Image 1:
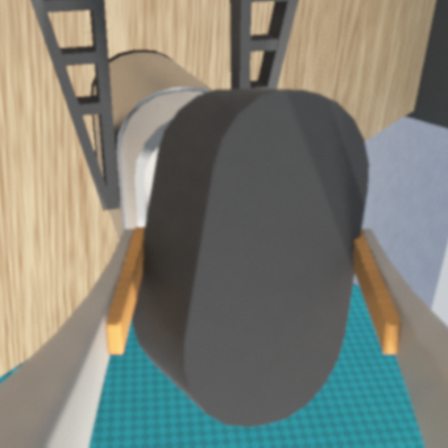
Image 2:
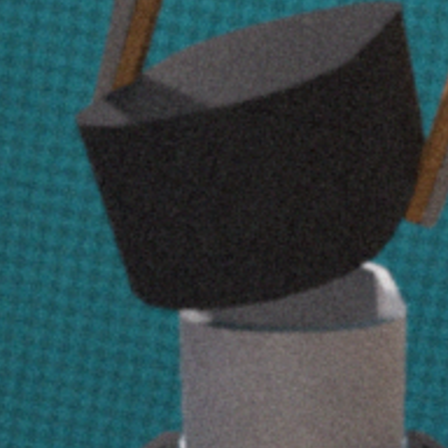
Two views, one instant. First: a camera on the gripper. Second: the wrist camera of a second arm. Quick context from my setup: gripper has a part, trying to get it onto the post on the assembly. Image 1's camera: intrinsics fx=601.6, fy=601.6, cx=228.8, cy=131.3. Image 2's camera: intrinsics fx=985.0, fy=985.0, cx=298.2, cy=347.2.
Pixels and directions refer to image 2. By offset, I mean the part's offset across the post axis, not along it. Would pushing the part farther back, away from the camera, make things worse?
No
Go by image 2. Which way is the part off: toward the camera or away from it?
Toward the camera, 4.5 mm.
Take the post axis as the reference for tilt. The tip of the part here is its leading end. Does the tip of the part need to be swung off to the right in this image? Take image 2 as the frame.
No.
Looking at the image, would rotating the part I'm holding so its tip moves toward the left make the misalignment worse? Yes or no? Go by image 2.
No
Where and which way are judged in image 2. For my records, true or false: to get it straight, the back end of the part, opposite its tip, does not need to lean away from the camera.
False
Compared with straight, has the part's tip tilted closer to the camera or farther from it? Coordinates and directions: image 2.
Farther from the camera.
